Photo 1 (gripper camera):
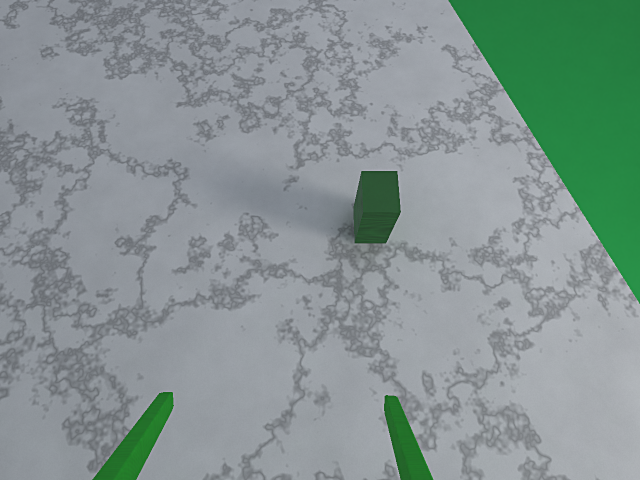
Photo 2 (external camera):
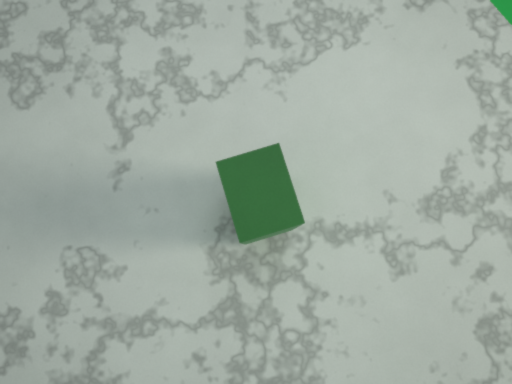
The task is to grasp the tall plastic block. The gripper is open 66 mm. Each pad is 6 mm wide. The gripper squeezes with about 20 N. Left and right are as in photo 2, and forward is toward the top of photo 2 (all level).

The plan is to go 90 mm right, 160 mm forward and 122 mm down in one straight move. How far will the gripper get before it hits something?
All the way
